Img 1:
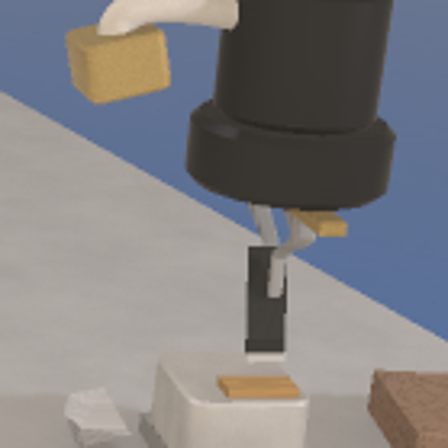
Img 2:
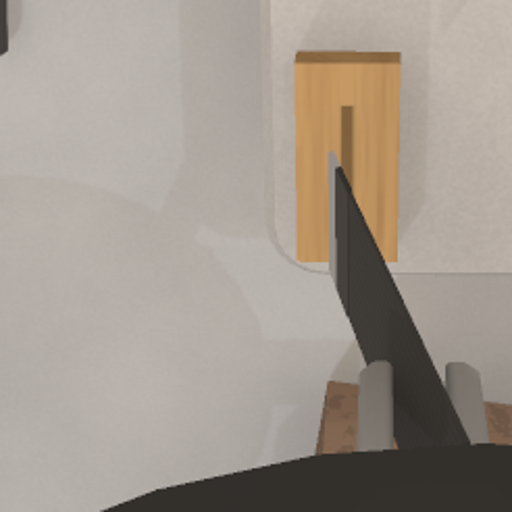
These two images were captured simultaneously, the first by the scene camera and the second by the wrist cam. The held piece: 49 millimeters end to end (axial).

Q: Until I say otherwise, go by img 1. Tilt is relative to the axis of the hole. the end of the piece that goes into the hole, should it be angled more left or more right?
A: left

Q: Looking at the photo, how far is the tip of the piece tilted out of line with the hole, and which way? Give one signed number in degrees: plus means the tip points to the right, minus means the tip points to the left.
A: 6°

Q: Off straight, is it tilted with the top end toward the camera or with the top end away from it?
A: Top away

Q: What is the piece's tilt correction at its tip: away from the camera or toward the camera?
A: The tip needs 15° away from the camera.

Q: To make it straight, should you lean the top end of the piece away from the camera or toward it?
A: toward

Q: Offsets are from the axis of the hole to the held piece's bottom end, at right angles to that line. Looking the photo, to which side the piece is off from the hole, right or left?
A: Right

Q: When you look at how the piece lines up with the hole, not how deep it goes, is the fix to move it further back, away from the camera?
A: Yes
